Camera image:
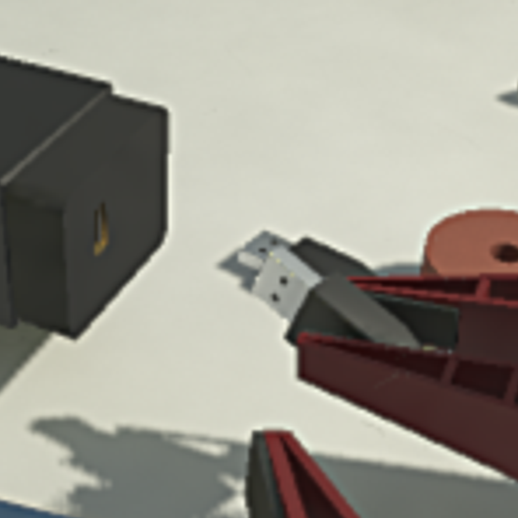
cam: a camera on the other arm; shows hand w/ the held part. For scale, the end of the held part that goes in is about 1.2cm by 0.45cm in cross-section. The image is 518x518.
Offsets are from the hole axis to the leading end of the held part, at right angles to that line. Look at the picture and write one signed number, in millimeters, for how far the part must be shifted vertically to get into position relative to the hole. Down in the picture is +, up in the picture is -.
+2.5 mm

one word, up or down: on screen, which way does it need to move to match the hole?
down

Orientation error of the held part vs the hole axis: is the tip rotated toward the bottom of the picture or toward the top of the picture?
Up

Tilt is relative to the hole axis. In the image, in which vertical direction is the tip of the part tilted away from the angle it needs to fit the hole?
Up

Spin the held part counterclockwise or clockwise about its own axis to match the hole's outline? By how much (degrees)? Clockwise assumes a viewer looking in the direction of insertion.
Unclear from this view: somewhere between 8° clockwise and 21° counterclockwise. I'd look again from closer, or from another side.
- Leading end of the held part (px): (265, 267)
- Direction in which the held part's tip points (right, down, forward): [-0.67, -0.63, 0.40]
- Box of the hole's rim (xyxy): [93, 199, 106, 256]
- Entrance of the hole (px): (100, 228)
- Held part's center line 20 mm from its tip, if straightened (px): (357, 296)

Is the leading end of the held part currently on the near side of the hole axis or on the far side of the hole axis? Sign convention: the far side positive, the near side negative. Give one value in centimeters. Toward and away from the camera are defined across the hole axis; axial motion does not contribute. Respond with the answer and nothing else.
-0.20
